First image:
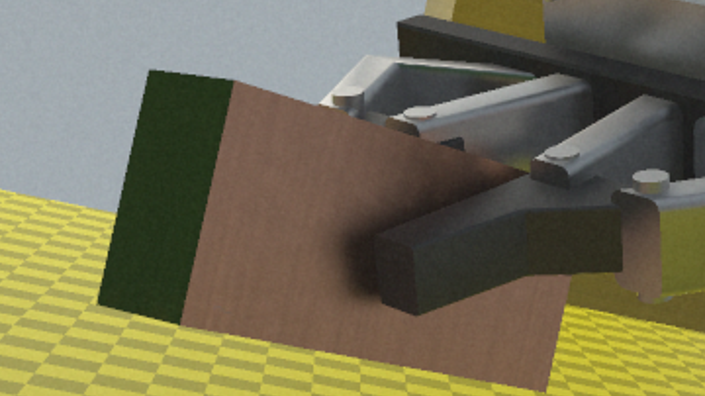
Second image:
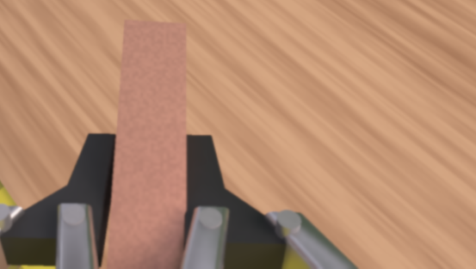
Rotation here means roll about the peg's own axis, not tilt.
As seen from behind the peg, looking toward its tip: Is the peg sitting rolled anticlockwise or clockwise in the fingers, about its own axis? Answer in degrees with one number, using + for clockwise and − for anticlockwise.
6
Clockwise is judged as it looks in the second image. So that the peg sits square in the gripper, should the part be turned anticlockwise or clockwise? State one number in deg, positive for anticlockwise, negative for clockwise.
6
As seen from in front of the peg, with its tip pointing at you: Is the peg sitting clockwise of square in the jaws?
No
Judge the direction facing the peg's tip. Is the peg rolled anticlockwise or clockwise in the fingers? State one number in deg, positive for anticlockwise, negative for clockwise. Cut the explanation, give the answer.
6
